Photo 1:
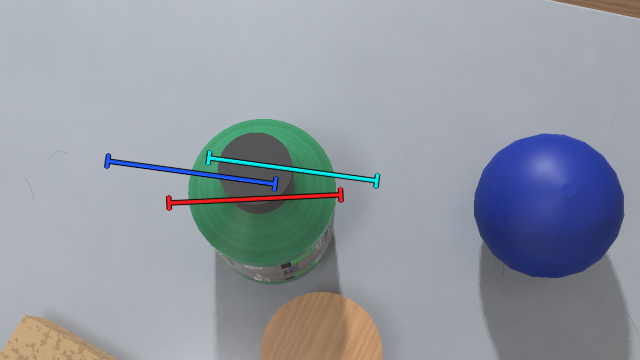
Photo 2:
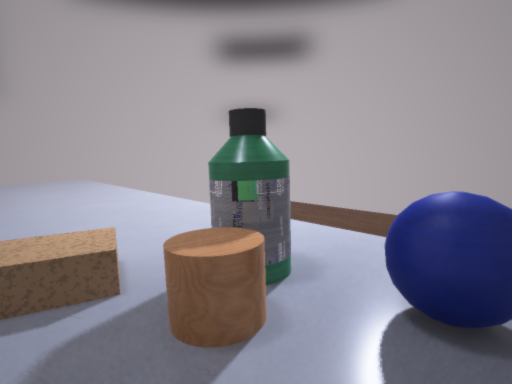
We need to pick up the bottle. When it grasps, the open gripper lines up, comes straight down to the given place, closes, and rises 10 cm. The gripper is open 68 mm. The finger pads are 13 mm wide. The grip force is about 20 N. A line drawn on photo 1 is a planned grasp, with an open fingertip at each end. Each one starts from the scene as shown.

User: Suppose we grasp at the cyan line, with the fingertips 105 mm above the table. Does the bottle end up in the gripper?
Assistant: Yes

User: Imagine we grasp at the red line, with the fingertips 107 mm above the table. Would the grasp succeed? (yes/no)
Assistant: yes
